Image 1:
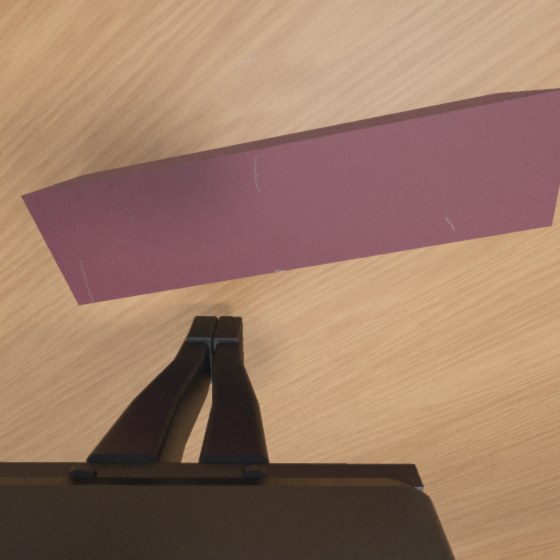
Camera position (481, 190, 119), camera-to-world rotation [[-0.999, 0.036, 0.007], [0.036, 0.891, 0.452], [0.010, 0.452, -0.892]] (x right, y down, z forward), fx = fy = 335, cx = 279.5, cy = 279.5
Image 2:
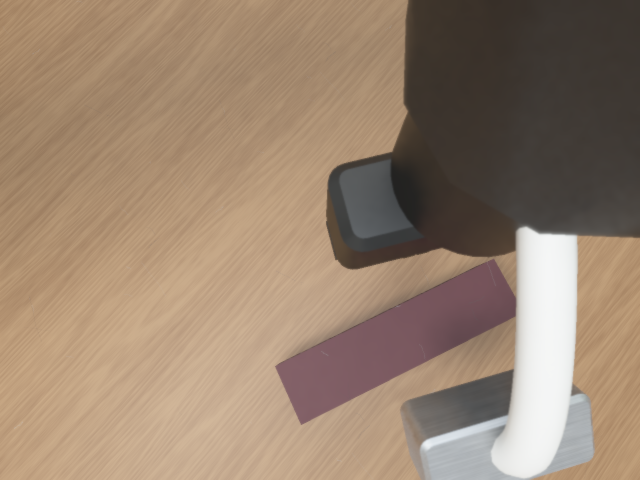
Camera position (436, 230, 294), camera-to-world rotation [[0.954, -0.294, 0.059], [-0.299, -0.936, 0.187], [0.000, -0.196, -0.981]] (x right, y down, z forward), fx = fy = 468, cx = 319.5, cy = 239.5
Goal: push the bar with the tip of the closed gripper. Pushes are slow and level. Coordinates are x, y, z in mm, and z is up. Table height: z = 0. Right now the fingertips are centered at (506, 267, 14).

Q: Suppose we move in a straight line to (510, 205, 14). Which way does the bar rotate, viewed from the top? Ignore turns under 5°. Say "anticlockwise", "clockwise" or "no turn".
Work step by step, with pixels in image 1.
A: The push goes from (219, 337) to (184, 170).
In image 1, it goes mostly up.
The center of mass is at (291, 197).
The push's line passes left of the center of mass.
Pushing up, left of the center of mass, turns it clockwise.
Answer: clockwise
